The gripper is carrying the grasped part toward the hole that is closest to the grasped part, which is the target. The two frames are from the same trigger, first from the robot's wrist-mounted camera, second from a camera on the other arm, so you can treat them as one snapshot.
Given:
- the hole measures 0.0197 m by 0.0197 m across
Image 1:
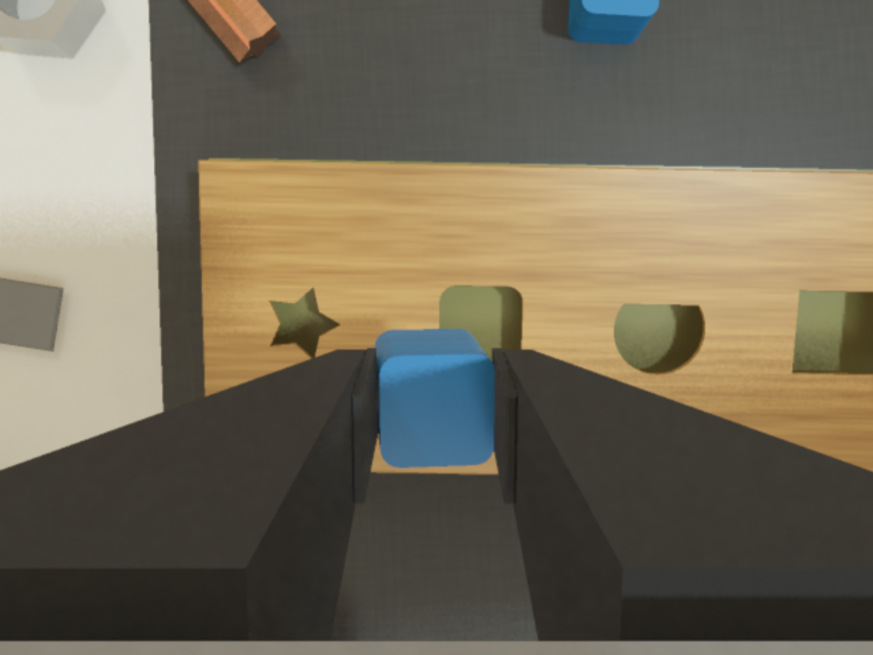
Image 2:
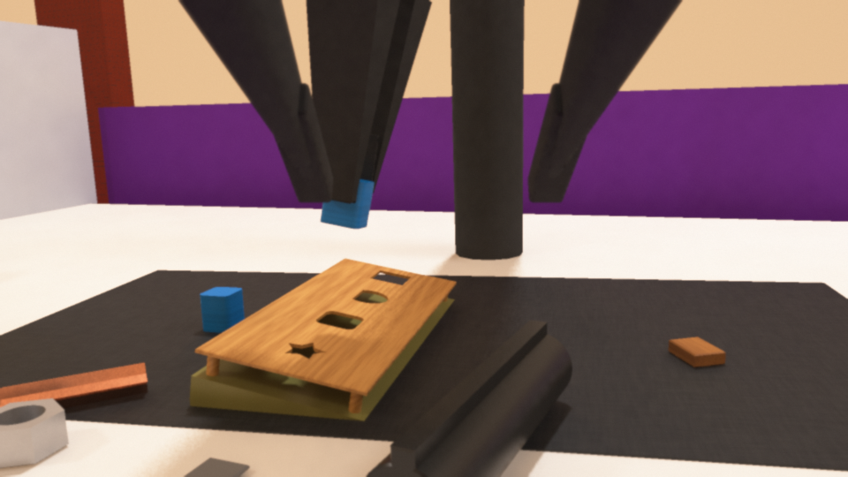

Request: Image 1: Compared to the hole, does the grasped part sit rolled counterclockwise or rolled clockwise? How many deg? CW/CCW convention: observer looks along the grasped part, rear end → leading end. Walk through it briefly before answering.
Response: Across its leading end, its midline runs from (375, 379) to (475, 377)
Matched to the hole, that would run from (375, 379) to (475, 378)
So it's rolled about 1° counterclockwise
=> Counterclockwise, 1°
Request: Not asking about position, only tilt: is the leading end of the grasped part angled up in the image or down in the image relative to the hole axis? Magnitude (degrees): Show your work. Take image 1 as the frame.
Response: Leading end at (425, 378)
20 mm back along its center line: (437, 409)
If it were straight, that would be at (424, 409)
The difference has a component of 0.9 px down in the image
At about 6.17 px/mm, that's 0.9 / 6.17 = 0.1 mm
Its rear end leans asin(0.1 / 20) = 0° that way
=> 0°
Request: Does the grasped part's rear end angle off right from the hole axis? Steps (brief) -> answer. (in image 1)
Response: Leading end at (425, 378)
20 mm back along its center line: (437, 409)
If it were straight, that would be at (424, 409)
The difference has a component of 13.0 px right
At about 6.38 px/mm, that's 13.0 / 6.38 = 2.0 mm
Its rear end leans asin(2.0 / 20) = 6° that way, so its leading end points left
=> Yes
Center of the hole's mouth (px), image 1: (480, 327)
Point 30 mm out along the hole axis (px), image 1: (488, 354)
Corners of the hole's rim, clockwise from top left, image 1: (439, 284), (523, 286), (521, 368), (438, 367)
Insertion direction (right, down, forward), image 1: [0.00, -0.17, 0.99]
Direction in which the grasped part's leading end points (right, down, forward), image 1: [-0.10, -0.18, 0.98]
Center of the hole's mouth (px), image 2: (340, 320)
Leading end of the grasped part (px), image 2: (343, 224)
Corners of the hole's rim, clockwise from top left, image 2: (313, 321), (329, 309), (366, 318), (352, 330)
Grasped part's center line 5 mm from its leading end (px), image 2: (345, 213)
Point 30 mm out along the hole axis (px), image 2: (347, 261)
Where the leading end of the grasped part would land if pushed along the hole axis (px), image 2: (331, 328)
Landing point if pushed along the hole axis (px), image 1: (427, 327)
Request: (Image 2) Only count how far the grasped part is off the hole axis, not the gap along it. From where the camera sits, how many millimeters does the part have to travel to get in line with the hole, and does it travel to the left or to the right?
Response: 3.8 mm, to the right
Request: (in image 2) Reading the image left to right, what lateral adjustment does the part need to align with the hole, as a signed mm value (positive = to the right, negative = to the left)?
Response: +3.8 mm
